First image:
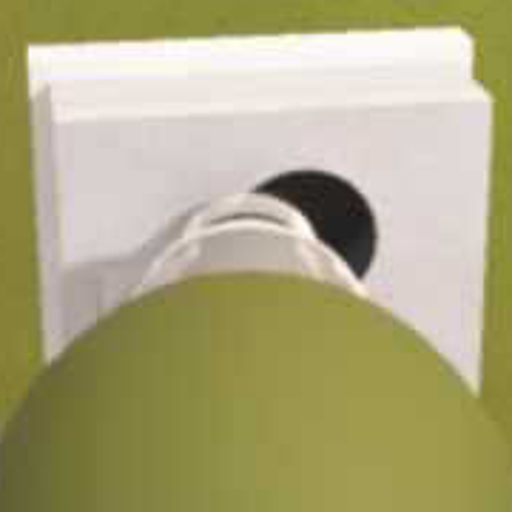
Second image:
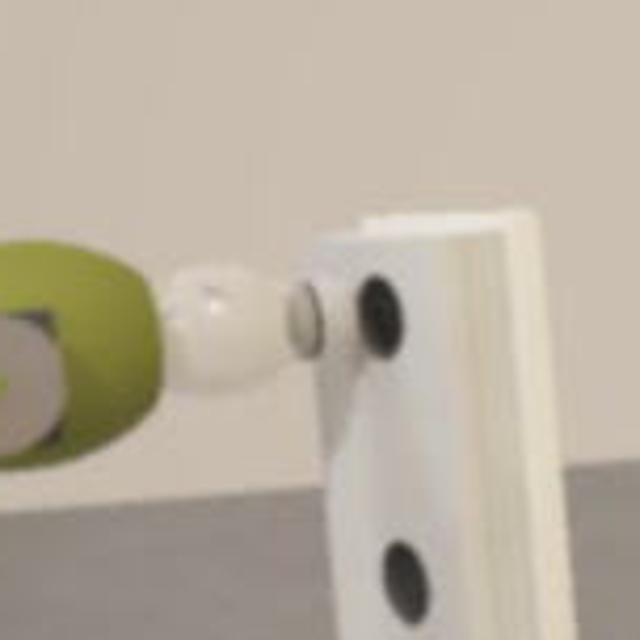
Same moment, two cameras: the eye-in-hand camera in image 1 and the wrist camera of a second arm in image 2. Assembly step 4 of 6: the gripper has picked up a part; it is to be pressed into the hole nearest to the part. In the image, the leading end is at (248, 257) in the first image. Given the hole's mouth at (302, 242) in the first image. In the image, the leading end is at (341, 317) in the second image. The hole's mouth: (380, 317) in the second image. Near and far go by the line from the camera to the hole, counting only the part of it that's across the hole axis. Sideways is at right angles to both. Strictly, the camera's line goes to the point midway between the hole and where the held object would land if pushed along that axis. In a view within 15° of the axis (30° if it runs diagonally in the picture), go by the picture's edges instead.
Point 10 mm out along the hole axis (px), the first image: (322, 283)
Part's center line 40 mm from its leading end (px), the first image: (249, 469)
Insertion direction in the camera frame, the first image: [-0.15, -0.33, 0.93]
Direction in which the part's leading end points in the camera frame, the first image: [-0.01, -0.32, 0.95]
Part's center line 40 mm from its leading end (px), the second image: (104, 345)
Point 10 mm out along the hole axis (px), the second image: (329, 325)
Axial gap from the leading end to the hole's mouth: 3.8 mm
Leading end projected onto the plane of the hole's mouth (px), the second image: (361, 314)
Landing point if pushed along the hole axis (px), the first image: (242, 242)
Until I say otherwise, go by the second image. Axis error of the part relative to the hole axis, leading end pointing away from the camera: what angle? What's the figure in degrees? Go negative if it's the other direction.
-8
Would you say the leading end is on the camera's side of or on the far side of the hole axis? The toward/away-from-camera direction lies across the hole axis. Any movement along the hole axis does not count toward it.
Far side
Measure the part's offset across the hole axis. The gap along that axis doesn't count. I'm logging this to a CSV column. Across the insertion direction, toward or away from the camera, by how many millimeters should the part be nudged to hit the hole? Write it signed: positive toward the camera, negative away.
5.9
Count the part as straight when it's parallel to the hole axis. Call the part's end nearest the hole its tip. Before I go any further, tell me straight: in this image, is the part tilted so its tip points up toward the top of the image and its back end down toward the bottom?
No
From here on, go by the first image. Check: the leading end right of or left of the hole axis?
Left
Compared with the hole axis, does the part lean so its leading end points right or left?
Right
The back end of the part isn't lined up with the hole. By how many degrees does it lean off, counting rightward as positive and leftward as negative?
-7°
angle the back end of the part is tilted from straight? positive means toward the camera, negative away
+4°
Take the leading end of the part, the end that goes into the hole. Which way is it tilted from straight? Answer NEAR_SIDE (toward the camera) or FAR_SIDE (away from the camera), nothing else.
FAR_SIDE
